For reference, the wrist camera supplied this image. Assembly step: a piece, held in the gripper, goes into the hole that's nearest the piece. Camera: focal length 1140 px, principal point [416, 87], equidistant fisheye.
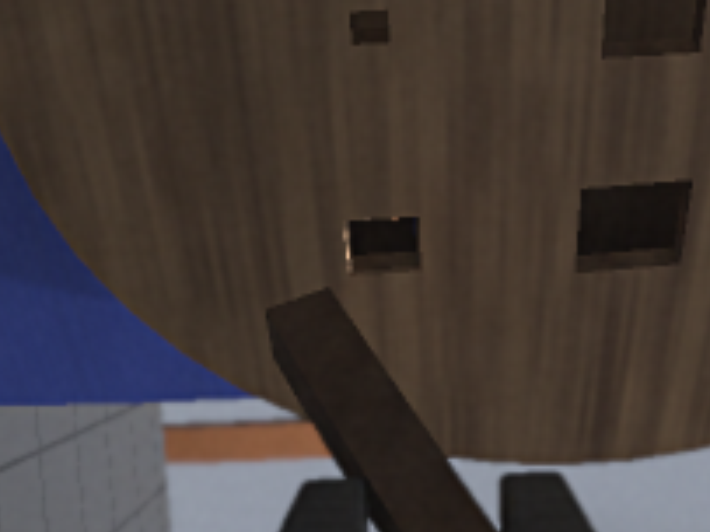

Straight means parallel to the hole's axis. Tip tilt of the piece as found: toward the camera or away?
As found, the tip is tilted 2° away from the camera.
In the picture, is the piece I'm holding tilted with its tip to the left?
Yes
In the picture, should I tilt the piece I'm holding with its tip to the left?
No
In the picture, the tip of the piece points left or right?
left
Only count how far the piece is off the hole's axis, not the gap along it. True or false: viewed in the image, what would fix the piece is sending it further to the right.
True
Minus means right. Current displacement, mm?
10.3 mm
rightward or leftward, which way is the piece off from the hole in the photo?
leftward
